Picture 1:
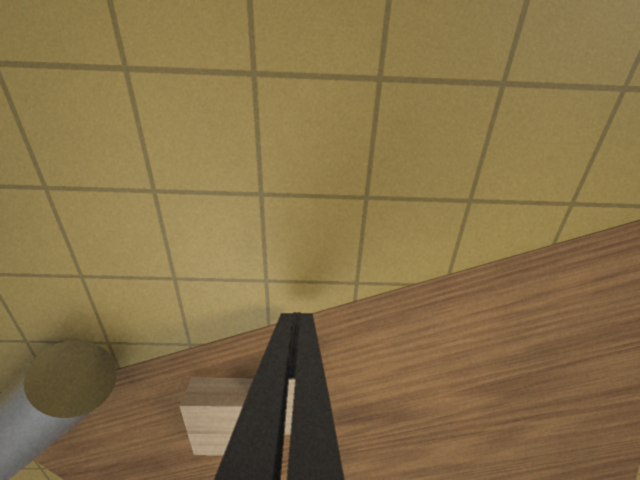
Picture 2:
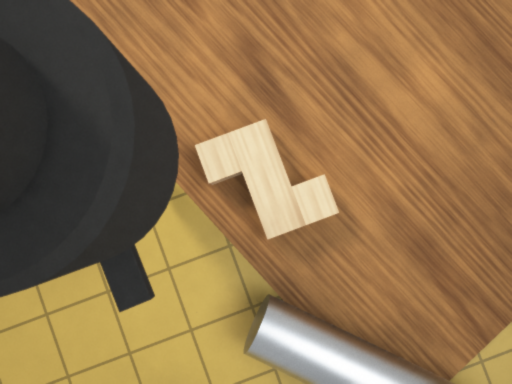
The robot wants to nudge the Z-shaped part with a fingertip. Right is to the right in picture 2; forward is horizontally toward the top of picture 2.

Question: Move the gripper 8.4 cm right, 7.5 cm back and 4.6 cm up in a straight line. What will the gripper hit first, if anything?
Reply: Nothing
